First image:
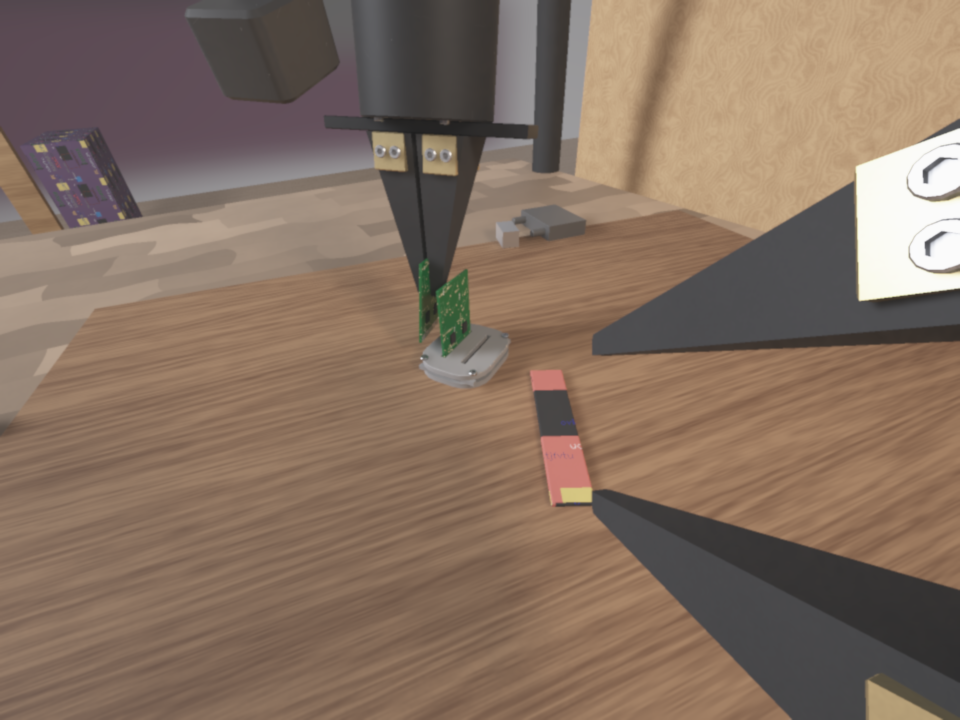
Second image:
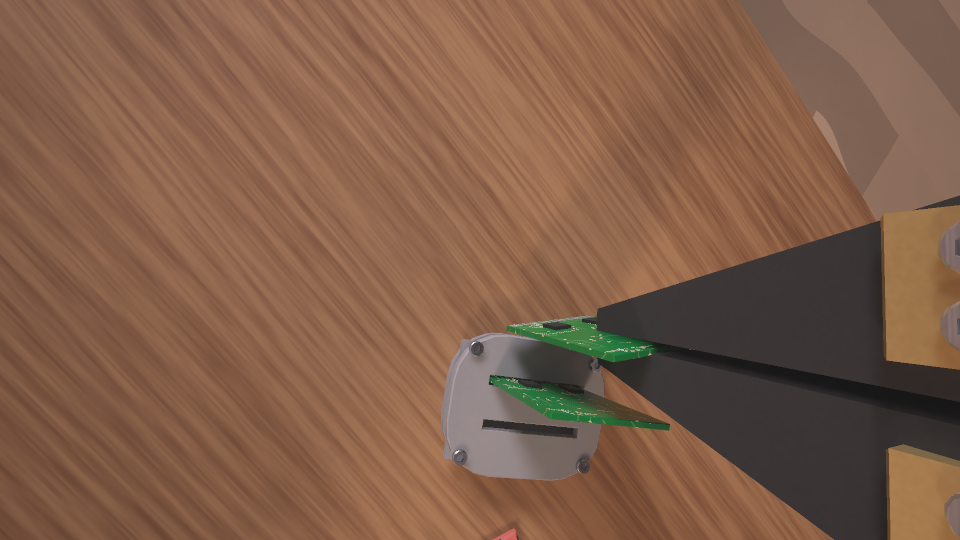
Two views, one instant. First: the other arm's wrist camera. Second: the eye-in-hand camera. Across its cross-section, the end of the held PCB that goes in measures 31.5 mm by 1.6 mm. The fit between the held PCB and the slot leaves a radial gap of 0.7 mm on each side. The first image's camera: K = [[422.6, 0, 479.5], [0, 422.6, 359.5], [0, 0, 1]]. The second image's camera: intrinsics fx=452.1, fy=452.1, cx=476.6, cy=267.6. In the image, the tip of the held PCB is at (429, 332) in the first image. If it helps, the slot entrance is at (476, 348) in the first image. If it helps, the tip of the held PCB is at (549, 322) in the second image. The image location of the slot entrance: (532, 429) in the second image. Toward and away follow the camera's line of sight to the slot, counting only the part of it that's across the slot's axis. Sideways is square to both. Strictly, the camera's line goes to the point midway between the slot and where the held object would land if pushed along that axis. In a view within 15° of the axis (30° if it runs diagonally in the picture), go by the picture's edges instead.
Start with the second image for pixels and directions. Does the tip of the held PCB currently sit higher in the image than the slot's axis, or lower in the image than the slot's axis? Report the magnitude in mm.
higher, 33.1 mm
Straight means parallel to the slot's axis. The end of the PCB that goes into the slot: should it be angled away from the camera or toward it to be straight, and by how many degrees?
Away from the camera, 9°
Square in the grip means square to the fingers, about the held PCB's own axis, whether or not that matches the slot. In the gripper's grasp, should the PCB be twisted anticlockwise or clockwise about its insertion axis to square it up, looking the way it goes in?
Clockwise
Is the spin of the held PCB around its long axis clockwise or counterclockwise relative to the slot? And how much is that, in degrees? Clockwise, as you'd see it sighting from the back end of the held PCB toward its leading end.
counterclockwise, 14°
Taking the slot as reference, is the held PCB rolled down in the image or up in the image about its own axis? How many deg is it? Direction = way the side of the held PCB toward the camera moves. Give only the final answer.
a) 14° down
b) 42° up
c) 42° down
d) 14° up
a
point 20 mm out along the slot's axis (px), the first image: (475, 320)
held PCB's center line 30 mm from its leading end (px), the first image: (429, 287)
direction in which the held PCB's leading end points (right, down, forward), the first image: [-0.08, 0.86, 0.50]
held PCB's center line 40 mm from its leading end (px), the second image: (641, 342)
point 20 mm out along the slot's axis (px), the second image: (560, 449)
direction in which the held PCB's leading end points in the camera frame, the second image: [-0.40, -0.01, 0.92]
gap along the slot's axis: 2.2 mm
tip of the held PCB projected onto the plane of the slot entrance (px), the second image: (546, 322)
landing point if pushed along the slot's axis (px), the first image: (429, 335)
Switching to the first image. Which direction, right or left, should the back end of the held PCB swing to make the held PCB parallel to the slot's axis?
left
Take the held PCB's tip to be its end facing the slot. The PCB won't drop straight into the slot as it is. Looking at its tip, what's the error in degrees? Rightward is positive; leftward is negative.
-7°
